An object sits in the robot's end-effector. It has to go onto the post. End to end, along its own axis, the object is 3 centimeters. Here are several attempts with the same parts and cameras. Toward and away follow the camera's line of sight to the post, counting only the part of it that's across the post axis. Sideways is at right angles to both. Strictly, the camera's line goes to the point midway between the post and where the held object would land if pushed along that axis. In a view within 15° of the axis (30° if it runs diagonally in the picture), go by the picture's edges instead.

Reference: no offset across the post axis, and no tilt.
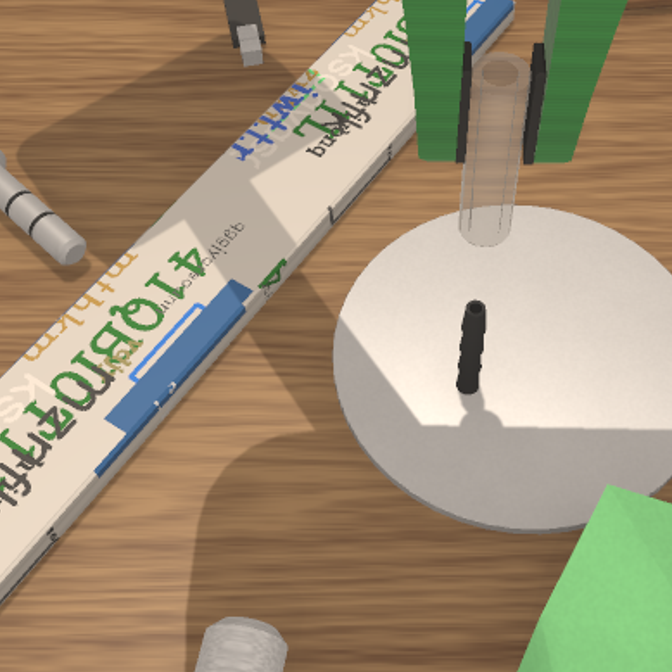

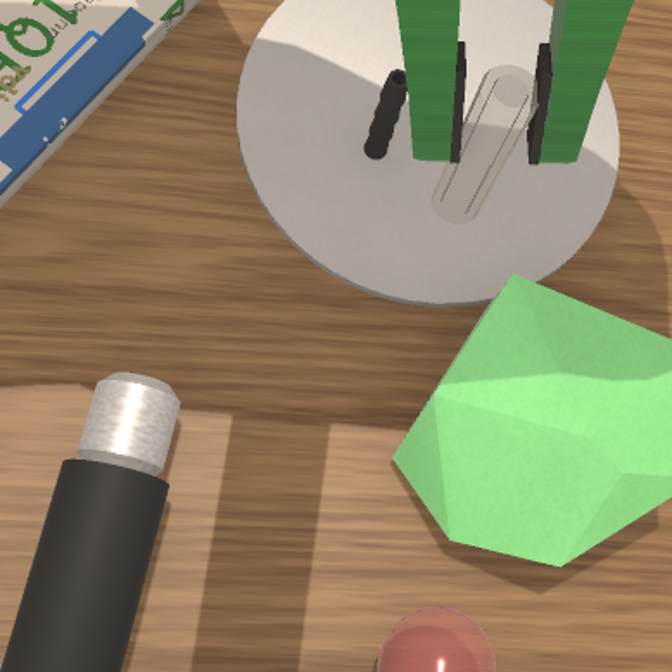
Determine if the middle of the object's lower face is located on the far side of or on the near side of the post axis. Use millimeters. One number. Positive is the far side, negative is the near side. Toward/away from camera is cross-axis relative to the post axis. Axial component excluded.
-16
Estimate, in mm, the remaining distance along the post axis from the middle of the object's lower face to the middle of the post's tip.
1 mm

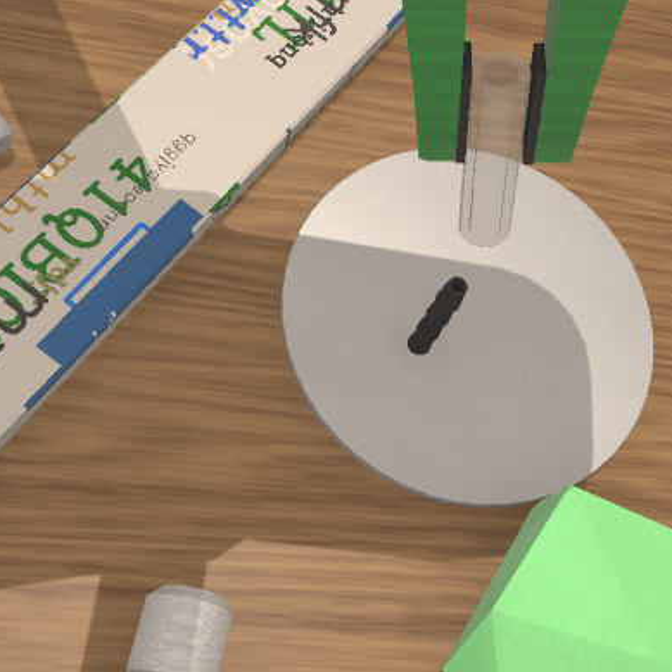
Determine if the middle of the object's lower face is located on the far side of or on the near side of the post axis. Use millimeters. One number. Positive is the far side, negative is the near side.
3
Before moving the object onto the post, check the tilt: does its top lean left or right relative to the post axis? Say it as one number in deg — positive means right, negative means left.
-16
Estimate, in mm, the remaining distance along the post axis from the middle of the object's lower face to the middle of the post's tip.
13 mm

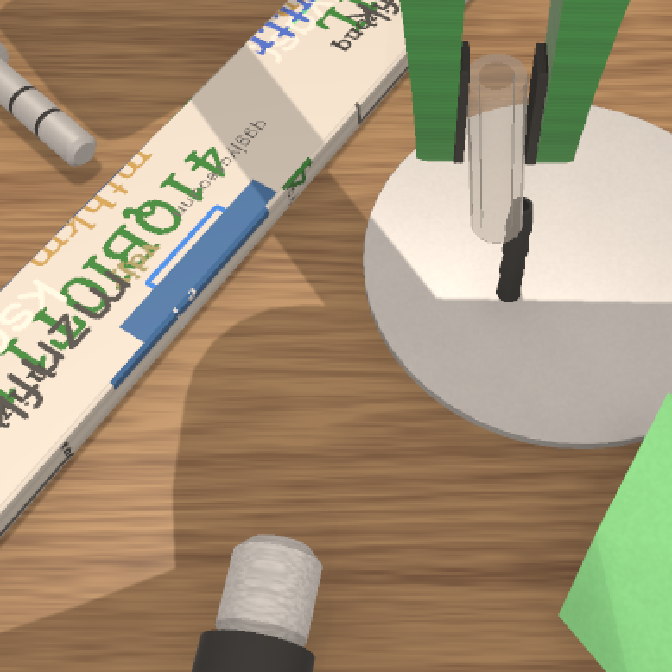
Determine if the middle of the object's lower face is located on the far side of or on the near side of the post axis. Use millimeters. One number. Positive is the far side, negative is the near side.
-4
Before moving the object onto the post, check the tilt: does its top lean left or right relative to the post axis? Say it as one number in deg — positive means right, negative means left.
-4
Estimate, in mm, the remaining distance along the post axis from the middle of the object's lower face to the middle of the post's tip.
0 mm

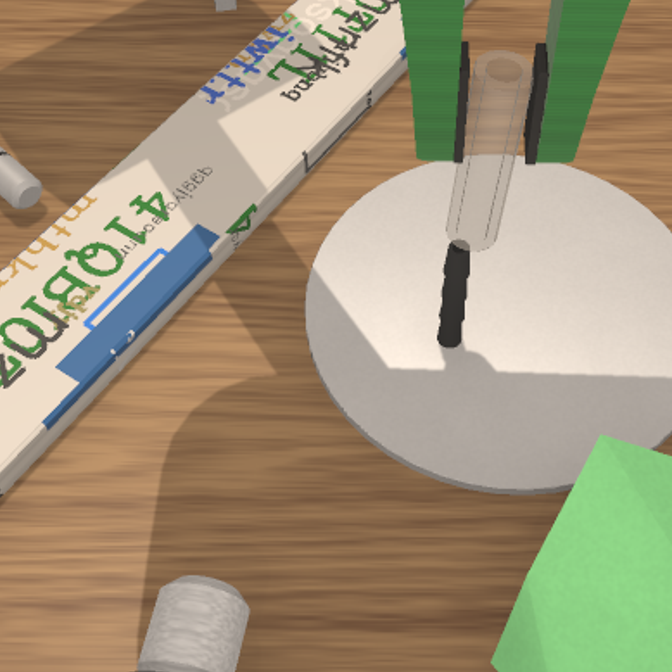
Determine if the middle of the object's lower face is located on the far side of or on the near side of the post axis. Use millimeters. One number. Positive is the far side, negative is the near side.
-1
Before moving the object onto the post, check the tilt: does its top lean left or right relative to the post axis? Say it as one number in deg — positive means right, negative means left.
3
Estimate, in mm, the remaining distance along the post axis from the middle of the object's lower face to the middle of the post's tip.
5 mm

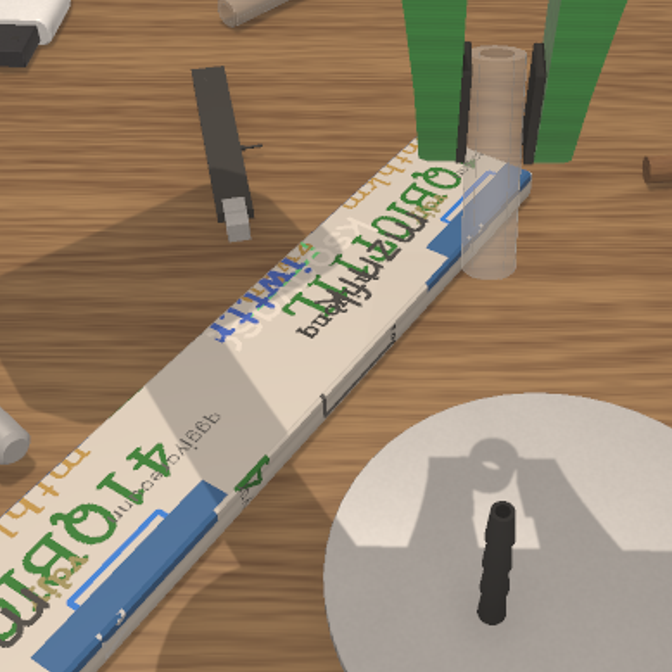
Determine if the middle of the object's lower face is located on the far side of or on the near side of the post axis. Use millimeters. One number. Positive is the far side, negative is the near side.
31
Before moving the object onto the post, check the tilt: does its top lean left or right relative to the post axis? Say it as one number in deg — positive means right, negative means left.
-2
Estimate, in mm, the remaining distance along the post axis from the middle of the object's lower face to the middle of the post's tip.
13 mm

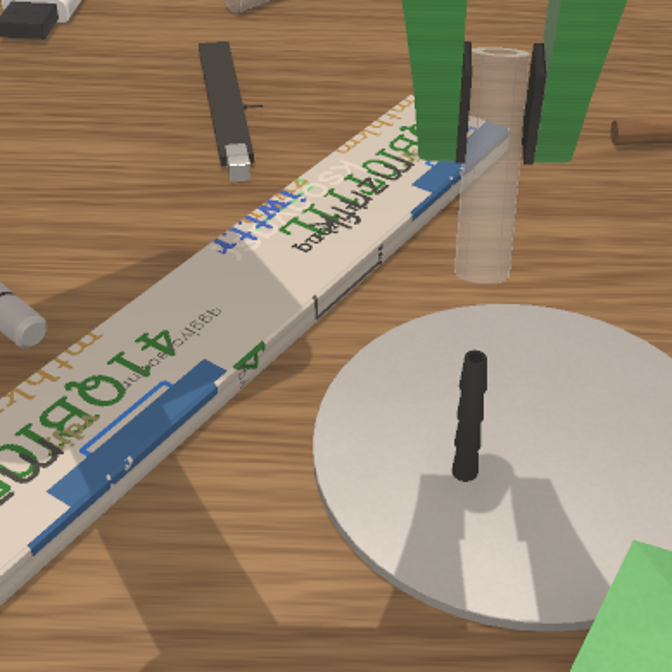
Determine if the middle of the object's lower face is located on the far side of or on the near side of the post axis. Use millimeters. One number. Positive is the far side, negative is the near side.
3
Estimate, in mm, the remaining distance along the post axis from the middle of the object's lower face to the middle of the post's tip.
13 mm

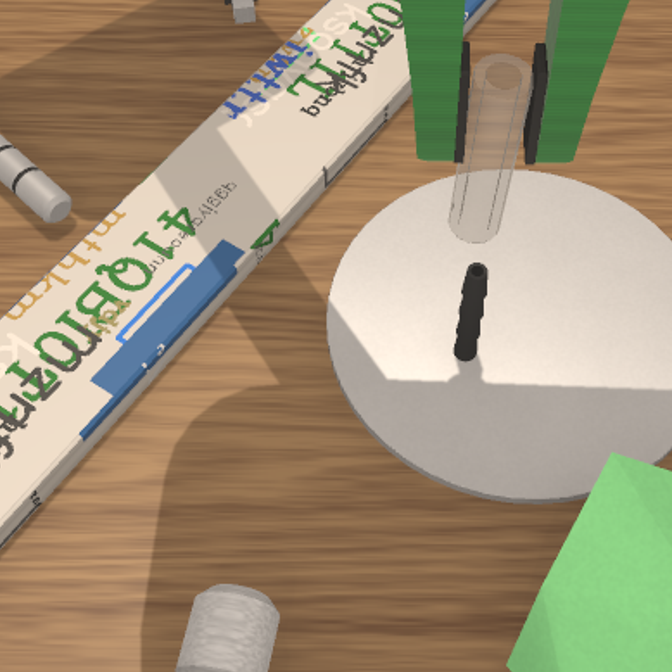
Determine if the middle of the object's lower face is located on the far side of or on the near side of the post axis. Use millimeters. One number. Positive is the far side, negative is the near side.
-1
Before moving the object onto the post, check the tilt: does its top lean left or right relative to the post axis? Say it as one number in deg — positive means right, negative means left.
2
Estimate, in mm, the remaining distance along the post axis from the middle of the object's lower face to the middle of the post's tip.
13 mm
